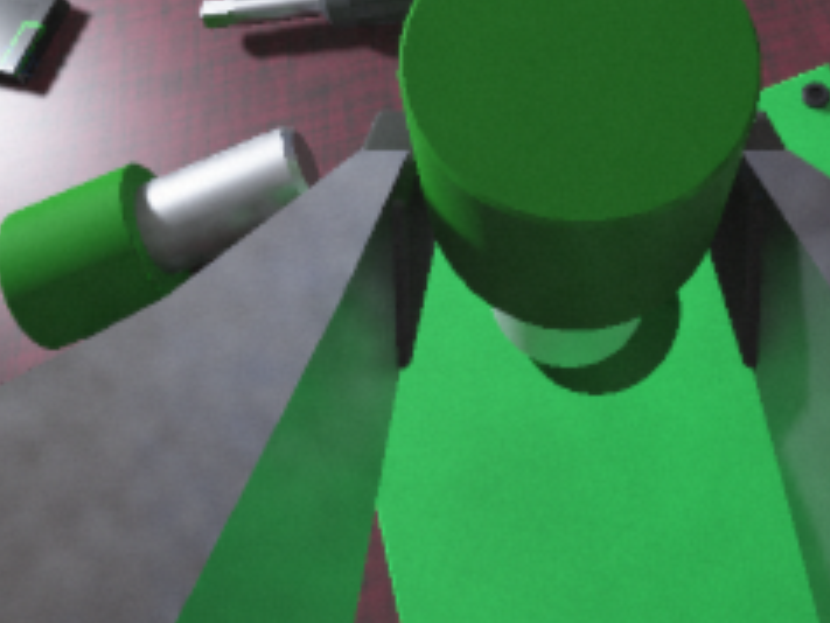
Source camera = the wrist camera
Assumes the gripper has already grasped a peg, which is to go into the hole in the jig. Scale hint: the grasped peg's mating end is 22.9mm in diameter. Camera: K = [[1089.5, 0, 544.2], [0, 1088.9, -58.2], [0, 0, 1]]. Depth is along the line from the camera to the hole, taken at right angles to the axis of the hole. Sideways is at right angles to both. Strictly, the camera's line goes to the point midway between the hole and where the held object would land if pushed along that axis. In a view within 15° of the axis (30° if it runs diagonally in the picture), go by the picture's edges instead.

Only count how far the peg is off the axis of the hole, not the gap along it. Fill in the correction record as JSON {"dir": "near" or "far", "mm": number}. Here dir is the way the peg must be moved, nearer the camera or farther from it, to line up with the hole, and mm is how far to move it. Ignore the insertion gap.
{"dir": "far", "mm": 5.1}
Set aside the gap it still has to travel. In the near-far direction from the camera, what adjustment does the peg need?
Move it farther from the camera.
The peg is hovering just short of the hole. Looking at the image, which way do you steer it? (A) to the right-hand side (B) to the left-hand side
A
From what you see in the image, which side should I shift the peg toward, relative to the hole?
The right
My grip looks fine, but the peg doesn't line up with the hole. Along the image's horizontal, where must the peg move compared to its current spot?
To the right of it.
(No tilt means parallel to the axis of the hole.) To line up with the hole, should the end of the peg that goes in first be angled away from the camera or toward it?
toward
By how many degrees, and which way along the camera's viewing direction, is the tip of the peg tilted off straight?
5° away from the camera
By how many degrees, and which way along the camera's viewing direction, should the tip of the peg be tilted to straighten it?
5° toward the camera
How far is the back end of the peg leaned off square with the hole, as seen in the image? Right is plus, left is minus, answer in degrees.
10°
